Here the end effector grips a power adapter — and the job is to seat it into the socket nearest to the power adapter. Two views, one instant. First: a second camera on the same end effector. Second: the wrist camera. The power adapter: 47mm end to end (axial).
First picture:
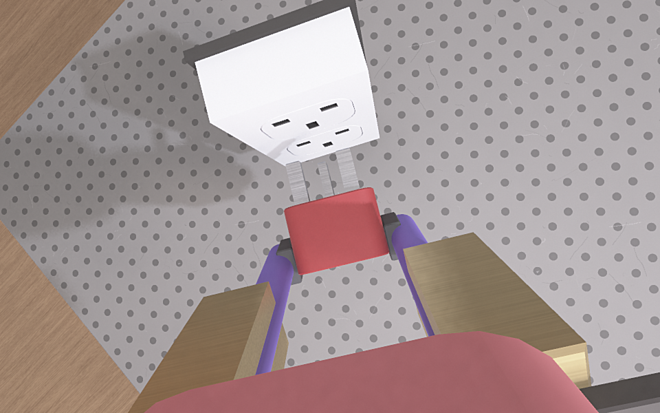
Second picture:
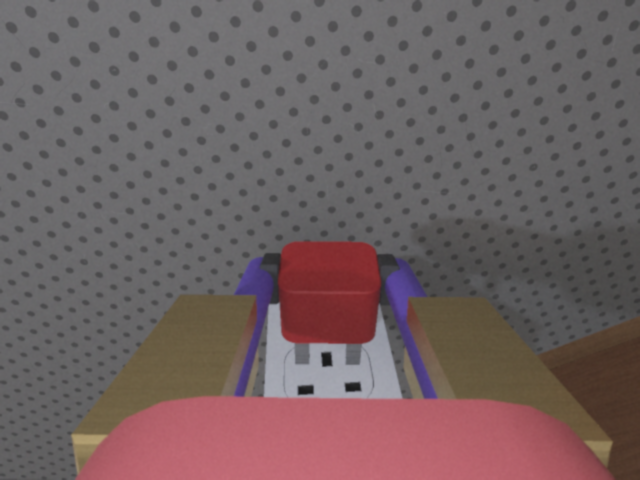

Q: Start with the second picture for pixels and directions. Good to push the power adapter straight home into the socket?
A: Not yet. Twist the power adapter 4° counterclockwise, as seen from its rear end. Then push it straight in.
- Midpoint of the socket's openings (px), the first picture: x=309, y=121
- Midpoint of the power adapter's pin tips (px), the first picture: x=320, y=160
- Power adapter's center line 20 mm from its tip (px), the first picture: x=330, y=203
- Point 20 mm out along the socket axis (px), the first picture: x=320, y=162
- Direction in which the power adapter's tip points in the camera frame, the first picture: [-0.24, -0.97, 0.10]
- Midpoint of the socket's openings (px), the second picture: x=327, y=371
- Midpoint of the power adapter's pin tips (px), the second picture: x=327, y=344
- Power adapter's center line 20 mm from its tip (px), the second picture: x=328, y=313
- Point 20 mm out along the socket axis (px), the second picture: x=327, y=343
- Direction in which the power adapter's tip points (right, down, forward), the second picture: [0.00, 0.82, 0.58]
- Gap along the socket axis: 19.1 mm
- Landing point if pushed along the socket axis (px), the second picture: x=327, y=371
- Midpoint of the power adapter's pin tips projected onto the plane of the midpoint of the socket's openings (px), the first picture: x=309, y=121
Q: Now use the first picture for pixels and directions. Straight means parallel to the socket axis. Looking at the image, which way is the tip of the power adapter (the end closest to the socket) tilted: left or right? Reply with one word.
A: right
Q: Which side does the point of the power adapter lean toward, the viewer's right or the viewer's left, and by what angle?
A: The viewer's right, 2°
